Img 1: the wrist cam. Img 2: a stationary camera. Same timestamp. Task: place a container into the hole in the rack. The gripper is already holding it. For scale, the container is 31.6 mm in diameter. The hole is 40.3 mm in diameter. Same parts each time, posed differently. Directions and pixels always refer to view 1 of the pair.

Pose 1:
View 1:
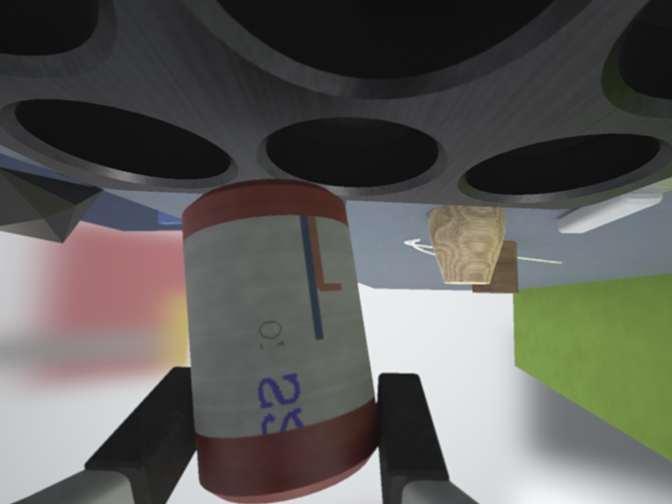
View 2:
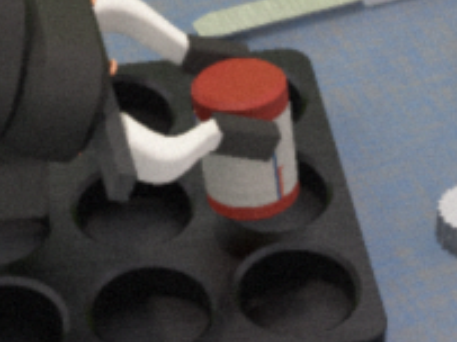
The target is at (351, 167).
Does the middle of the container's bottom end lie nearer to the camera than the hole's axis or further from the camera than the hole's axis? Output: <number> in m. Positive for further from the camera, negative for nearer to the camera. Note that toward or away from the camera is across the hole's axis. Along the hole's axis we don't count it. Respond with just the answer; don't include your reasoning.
-0.008
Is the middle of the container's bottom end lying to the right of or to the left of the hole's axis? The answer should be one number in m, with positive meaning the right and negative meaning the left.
-0.018
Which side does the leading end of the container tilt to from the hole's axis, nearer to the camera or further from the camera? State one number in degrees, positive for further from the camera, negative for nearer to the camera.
5.1
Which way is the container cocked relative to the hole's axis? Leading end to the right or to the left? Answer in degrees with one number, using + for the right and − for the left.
-9.6
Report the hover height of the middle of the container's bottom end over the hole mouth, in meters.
0.014

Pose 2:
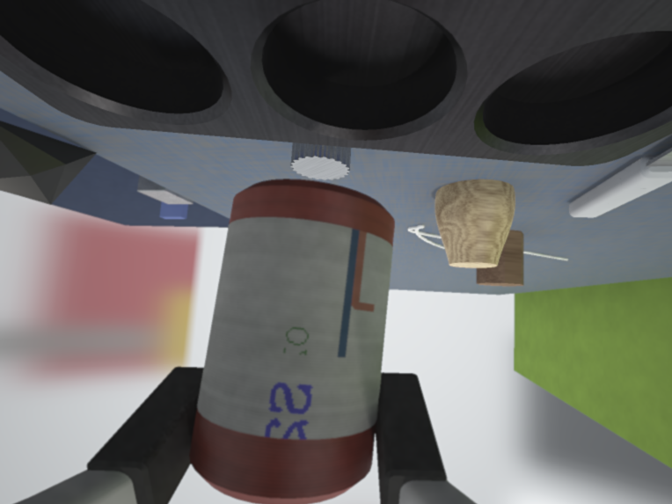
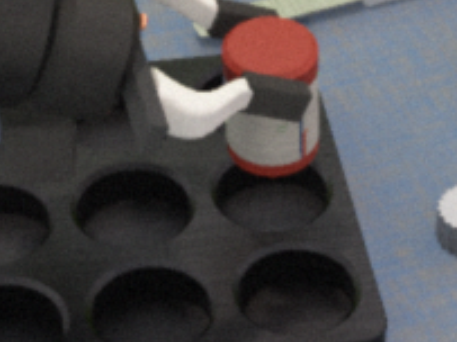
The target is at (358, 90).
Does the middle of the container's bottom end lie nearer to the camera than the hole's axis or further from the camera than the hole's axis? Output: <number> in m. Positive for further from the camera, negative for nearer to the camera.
-0.001
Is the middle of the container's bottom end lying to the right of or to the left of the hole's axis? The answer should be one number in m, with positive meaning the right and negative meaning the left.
-0.007
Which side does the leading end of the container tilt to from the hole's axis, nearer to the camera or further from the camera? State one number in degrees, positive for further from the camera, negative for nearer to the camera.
2.0
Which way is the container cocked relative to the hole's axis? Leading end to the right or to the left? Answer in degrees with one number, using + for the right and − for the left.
3.3
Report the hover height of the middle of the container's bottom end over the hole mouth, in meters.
0.026
